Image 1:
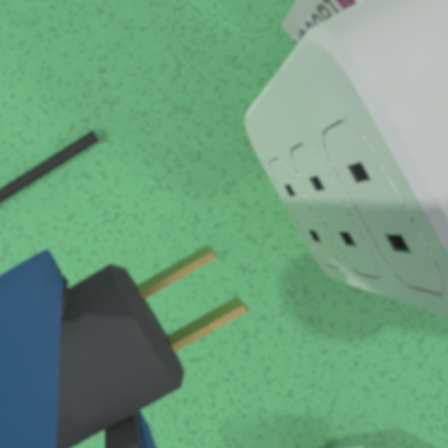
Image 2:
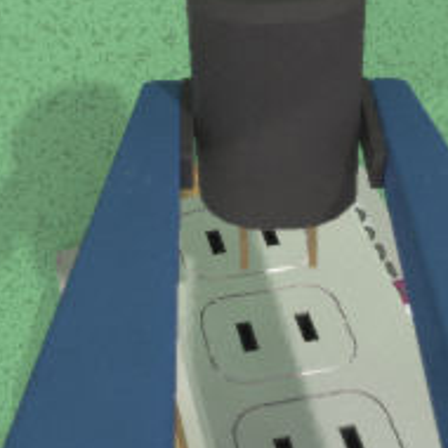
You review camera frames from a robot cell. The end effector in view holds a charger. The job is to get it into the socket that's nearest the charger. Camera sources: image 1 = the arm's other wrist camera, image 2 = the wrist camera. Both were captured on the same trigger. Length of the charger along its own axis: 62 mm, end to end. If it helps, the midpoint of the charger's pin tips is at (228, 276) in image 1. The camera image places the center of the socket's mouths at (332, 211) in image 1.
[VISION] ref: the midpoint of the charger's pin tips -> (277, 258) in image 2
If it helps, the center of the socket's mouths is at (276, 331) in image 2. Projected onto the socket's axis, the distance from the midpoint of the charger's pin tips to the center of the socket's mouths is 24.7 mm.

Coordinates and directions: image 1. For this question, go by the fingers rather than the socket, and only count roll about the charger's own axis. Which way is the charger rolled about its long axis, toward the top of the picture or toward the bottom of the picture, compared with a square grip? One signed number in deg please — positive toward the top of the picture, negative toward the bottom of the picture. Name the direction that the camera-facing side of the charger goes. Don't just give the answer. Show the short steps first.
Across its tip, its midline runs from (211, 247) to (245, 305)
Square in the fingers, that would run from (211, 247) to (245, 305)
So it's rolled about 0°
Answer: 0

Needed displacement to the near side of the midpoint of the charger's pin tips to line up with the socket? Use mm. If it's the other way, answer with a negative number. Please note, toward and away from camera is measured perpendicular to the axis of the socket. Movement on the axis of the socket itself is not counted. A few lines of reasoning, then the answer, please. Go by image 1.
Image 1: tip at (228, 276), socket at (332, 211)
Image 2: tip at (277, 258), socket at (276, 331)
Let g be the gap along the axis, d the offset away from image 1's camera, and s the offset downward in image 1
s ≈ 2.3 mm
In image 1 it looks 23.3 mm out along the axis: 0.98 g + 0.21 d = 23.3
In image 2 it looks 13.6 mm out along the axis: 0.68 g + 0.67 d - 0.29 s = 13.6
Solving: g = 24.6 mm, d = -3.6 mm
Answer: -3.6

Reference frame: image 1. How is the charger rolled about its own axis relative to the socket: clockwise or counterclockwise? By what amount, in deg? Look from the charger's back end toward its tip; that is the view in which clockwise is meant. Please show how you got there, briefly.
Across its tip, its midline runs from (211, 247) to (245, 305)
Matched to the socket, that would run from (209, 246) to (246, 307)
So it's rolled about 12° clockwise
Answer: clockwise, 12 deg

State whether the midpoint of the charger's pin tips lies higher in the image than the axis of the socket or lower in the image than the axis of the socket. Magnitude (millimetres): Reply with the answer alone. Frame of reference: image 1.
lower, 2.3 mm

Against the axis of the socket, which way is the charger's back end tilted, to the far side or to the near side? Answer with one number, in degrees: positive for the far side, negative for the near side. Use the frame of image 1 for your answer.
-1

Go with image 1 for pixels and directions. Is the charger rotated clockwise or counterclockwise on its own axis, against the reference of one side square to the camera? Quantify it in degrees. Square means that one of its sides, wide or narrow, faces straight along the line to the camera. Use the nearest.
clockwise, 19 deg

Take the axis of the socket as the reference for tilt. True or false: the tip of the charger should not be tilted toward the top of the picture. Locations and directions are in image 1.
True

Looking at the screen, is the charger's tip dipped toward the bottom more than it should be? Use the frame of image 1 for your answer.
No
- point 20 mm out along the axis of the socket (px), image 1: (242, 256)
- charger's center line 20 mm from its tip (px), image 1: (142, 325)
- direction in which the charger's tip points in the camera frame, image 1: [0.85, -0.51, -0.12]
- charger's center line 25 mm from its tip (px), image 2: (276, 155)
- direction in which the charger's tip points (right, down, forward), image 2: [0.06, 0.82, 0.57]
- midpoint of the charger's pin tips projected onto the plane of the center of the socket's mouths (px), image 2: (273, 347)
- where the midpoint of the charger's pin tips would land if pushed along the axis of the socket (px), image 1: (341, 219)
